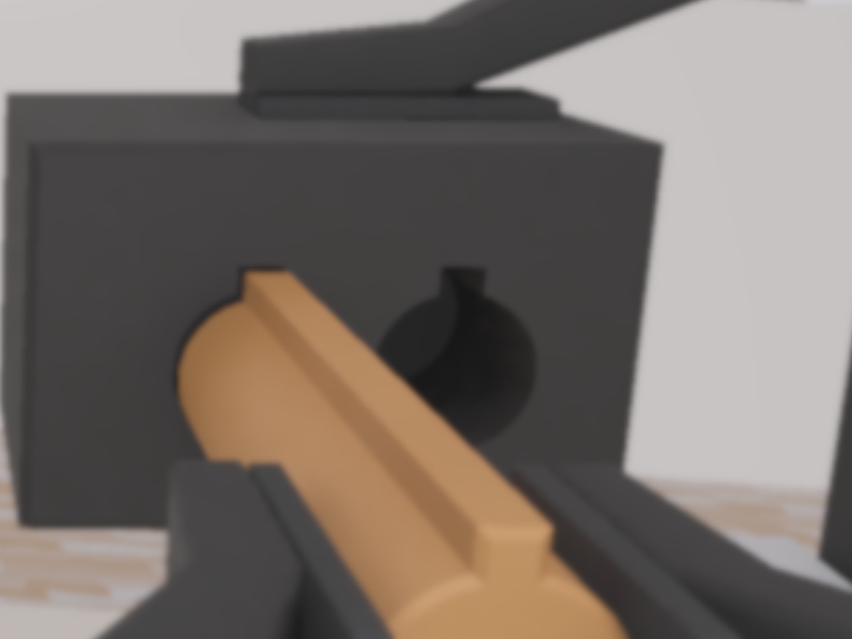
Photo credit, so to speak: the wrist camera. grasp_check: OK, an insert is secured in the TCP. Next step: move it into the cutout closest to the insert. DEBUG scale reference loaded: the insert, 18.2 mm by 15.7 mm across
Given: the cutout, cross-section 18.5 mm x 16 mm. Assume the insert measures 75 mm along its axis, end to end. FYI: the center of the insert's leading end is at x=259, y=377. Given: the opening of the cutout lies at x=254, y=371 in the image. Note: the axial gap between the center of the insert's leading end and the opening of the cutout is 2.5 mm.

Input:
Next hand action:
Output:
It's lined up and straight, so guide it straight in.
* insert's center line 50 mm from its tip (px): x=389, y=553
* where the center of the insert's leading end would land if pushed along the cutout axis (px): x=254, y=371
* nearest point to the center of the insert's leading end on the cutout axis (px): x=259, y=377
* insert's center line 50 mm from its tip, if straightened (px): x=389, y=553
